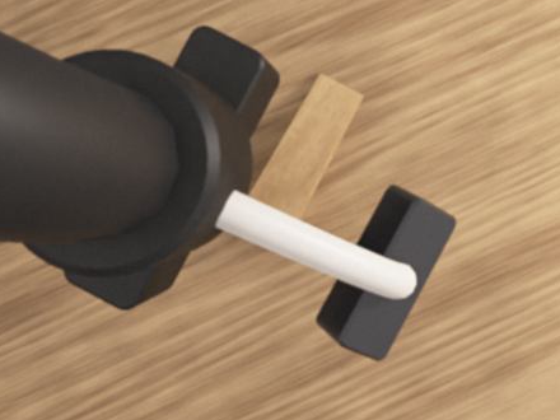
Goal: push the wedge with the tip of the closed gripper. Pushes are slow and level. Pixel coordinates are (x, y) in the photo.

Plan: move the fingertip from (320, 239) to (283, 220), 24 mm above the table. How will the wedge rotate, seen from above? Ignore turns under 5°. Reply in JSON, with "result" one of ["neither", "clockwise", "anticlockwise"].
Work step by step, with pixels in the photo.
In the photo, it goes mostly left.
The center of mass is at (290, 180).
The push's line passes below the center of mass.
Pushing left, below the center of mass, turns it clockwise.
Answer: {"result": "clockwise"}
